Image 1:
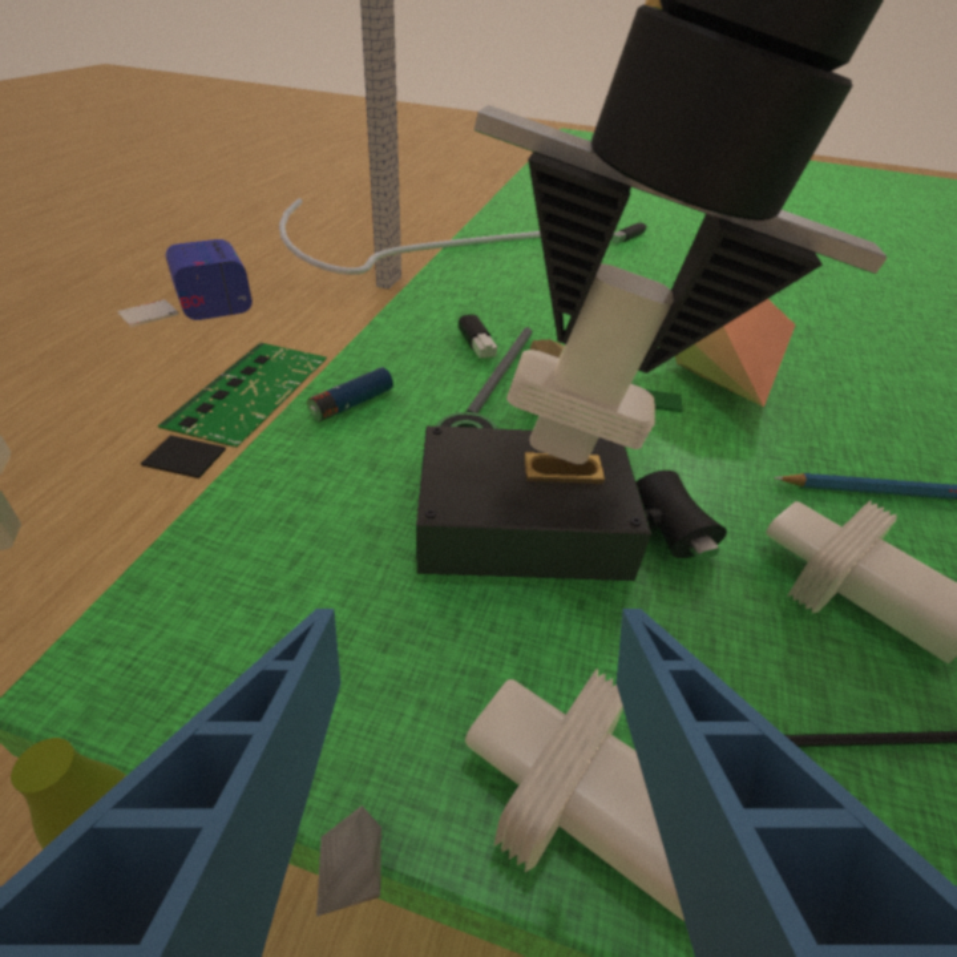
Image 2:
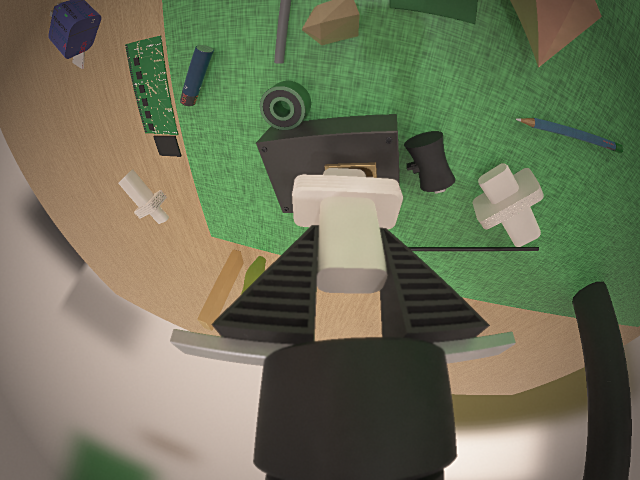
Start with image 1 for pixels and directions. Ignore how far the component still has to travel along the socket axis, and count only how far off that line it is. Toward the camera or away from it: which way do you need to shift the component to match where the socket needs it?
Toward

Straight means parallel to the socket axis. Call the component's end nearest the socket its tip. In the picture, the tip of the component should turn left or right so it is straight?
right

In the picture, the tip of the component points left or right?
left

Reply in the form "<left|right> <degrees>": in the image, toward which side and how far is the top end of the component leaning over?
right 12

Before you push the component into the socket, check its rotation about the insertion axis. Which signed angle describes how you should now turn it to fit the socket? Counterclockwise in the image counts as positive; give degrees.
+13°

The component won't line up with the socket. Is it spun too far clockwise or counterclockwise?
It's spun 13° too far clockwise.

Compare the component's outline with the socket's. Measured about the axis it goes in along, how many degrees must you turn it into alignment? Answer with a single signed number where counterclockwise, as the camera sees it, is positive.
+13 degrees

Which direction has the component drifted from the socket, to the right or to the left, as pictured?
It has drifted to the left.

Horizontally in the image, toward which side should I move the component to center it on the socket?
The right.

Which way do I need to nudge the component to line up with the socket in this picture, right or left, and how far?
Right, 4.0 mm
